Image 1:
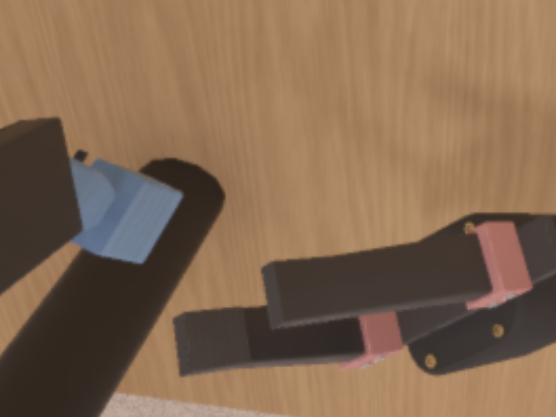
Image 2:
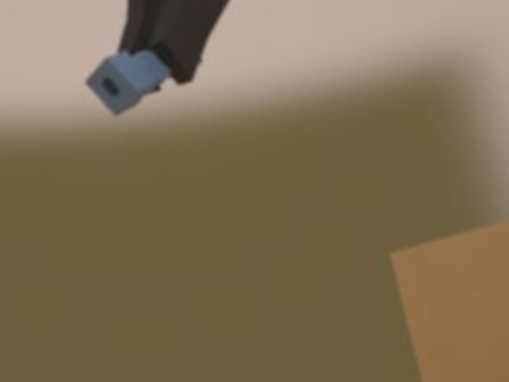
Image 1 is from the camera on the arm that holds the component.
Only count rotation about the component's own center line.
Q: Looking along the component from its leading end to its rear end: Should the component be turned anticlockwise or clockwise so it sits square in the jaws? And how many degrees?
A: clockwise, 27°
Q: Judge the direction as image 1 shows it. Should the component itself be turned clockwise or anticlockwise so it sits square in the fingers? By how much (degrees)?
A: anticlockwise, 27°
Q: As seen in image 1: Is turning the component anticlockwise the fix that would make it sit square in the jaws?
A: yes
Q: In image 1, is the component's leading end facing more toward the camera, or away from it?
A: away
